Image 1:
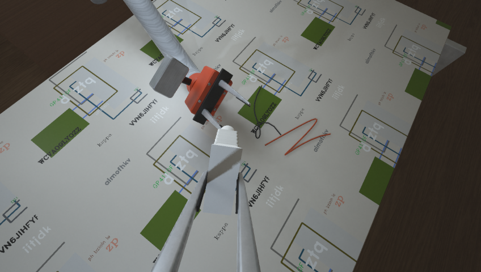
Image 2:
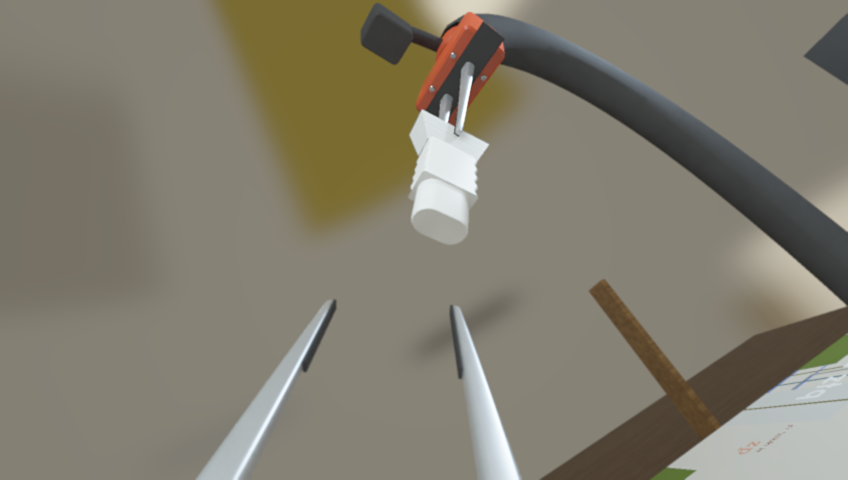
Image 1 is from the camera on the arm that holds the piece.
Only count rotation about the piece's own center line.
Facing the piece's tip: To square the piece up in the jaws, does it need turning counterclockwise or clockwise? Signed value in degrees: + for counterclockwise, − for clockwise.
-6
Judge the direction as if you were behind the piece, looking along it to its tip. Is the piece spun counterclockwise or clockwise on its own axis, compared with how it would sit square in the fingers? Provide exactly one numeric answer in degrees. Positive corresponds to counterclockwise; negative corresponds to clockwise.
-6
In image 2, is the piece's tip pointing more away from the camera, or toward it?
toward
